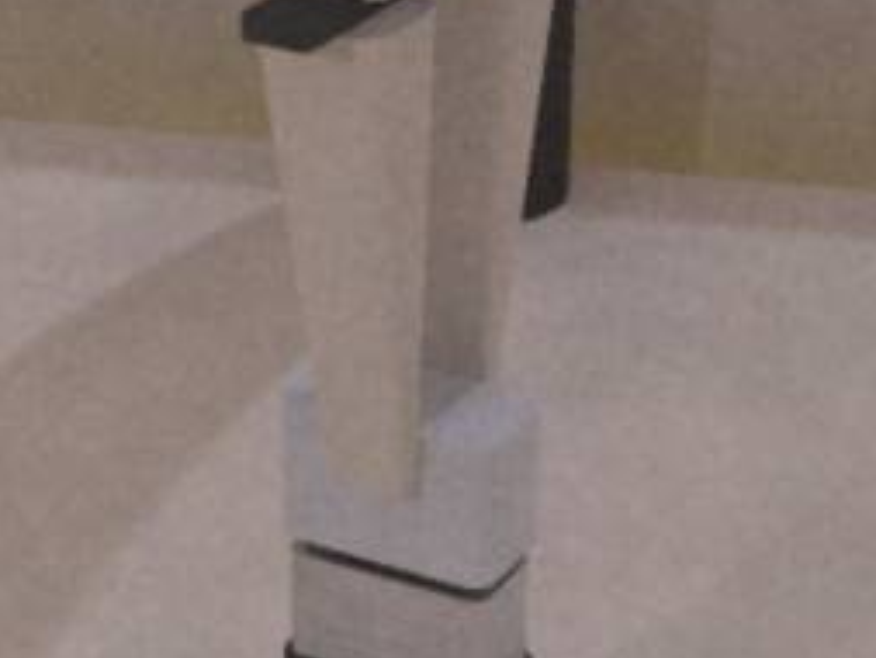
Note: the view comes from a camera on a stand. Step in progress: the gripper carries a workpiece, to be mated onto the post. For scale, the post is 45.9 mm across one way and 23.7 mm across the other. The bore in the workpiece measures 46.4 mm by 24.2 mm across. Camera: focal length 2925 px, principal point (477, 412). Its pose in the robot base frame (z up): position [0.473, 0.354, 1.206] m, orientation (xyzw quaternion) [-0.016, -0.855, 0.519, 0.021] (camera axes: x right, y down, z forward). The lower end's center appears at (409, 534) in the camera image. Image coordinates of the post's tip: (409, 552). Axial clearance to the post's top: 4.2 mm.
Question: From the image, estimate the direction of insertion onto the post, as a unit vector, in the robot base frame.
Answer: [0.00, 0.00, -1.00]

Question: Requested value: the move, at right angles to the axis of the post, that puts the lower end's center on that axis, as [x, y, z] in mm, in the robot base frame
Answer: [0.0, 0.0, 0.0]

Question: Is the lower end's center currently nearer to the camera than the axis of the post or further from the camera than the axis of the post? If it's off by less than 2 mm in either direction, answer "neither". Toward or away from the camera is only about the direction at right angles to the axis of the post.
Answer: neither

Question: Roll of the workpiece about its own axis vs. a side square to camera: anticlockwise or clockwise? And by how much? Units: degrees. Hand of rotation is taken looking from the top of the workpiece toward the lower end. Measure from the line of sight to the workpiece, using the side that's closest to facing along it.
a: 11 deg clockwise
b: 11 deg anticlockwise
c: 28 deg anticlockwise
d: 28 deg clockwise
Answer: d
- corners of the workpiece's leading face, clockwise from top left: (273, 533), (338, 478), (544, 535), (485, 594)
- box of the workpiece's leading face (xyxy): [273, 478, 544, 594]
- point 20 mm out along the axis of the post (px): (410, 466)
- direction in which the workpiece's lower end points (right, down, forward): [-0.02, 0.88, 0.47]
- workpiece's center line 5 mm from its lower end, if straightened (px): (409, 513)
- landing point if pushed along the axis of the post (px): (409, 552)
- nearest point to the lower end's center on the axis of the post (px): (409, 534)
